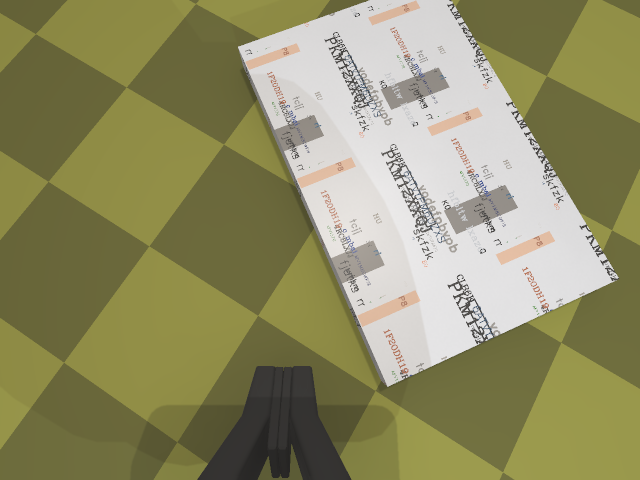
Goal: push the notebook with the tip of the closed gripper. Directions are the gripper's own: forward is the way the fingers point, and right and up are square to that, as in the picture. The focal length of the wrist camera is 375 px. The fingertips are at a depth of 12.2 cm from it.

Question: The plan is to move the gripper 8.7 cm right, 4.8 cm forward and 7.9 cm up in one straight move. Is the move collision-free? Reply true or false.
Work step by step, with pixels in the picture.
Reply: Path of the gripper's tip: (285, 382) to (568, 91)
Height above the table: 0.7 cm to 3.5 cm
After 2.5 cm, a finger hits the notebook at (364, 331).
Answer: false
